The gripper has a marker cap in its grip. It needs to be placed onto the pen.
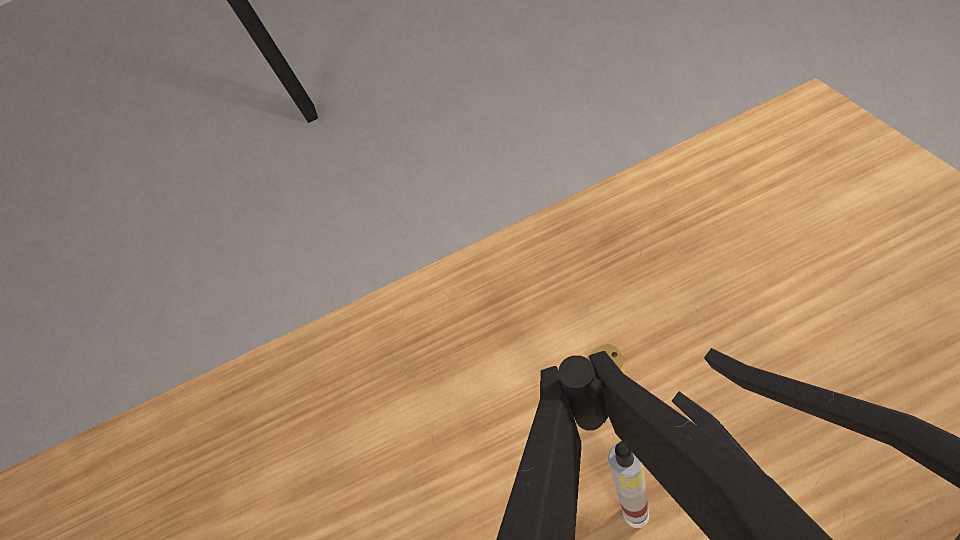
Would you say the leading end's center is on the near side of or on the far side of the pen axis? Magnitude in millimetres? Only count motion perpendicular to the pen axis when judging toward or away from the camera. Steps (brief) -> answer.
Leading end at (589, 416), pen at (622, 444)
Gap along the axis ≈ 23.7 mm
Pushed straight on, it lands at (596, 438)
Its miss has a component of 10.9 px to the far side
Scale that way ≈ 2.66 px/mm
Offset = 10.9 / 2.66 = 4.1 mm
Answer: 4.1 mm to the far side
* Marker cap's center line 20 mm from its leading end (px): (582, 394)
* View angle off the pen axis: 17°
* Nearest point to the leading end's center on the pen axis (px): (617, 422)
